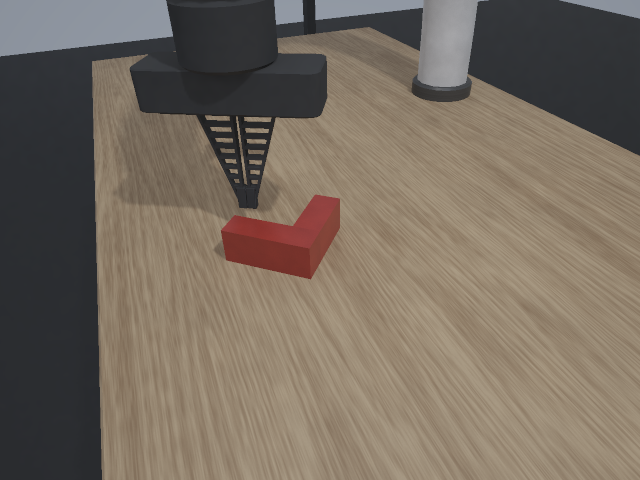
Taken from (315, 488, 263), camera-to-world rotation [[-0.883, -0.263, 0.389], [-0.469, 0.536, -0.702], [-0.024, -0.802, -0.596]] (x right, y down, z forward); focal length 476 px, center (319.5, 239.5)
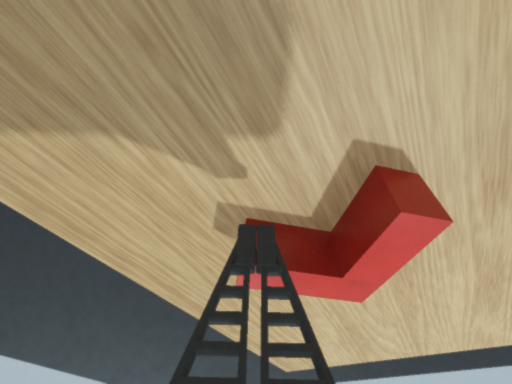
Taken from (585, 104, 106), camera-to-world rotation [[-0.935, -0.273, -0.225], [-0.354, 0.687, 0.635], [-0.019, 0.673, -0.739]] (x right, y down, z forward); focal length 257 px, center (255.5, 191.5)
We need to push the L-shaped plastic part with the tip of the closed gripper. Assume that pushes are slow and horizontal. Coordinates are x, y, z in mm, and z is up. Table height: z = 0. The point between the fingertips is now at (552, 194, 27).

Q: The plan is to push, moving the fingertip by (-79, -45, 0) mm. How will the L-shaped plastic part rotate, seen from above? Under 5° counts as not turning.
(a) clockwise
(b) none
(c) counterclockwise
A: a

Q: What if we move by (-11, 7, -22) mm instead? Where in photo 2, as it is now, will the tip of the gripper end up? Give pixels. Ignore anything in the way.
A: (271, 211)

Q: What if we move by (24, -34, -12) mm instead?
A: (232, 141)

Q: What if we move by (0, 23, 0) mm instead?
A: (241, 254)

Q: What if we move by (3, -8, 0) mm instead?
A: (257, 217)

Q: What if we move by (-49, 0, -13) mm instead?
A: (339, 232)

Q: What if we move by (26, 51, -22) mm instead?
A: (191, 240)
